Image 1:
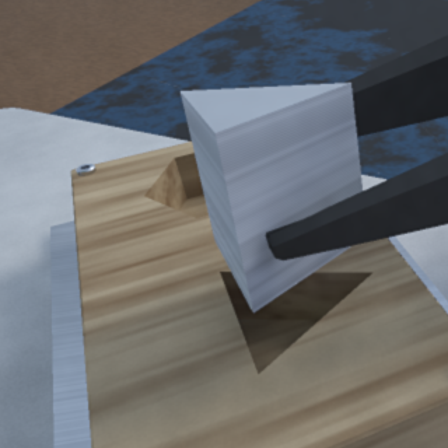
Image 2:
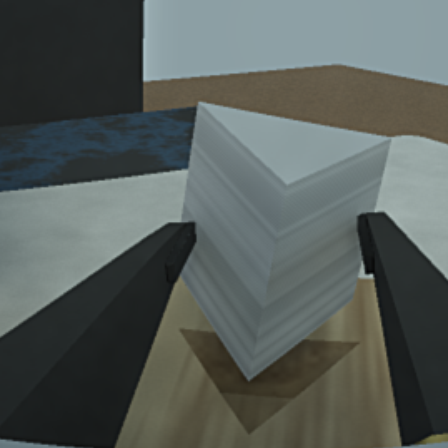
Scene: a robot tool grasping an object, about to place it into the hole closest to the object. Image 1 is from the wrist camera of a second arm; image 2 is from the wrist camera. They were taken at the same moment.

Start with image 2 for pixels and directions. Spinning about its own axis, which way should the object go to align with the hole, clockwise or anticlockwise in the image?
It should go clockwise.
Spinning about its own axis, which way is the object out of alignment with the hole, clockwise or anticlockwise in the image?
It's out anticlockwise.
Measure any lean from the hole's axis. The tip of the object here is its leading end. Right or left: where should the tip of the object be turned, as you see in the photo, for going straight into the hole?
right
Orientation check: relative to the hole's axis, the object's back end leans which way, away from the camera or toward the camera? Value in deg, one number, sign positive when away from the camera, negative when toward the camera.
-4
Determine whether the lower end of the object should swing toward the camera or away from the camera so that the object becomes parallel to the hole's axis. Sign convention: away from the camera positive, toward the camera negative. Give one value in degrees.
-4
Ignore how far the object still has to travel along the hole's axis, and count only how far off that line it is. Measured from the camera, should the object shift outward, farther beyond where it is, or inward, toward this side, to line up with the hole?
Outward
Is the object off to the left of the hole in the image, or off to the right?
It's off to the left.
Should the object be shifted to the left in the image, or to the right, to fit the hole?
It should be shifted to the right.
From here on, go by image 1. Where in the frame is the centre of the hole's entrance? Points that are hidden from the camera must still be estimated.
[284, 302]
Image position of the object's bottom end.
[279, 259]
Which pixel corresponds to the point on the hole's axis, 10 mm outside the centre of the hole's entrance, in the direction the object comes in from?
[277, 271]
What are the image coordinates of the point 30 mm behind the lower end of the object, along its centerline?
[258, 142]
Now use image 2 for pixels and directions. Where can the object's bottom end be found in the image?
[259, 312]
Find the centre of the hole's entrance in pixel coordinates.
[262, 365]
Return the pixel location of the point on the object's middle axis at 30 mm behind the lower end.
[284, 184]
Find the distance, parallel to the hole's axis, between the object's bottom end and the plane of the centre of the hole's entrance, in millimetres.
14.0 mm
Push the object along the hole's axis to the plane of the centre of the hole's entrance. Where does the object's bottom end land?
[257, 367]
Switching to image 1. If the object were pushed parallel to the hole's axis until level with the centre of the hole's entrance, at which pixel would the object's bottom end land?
[289, 302]
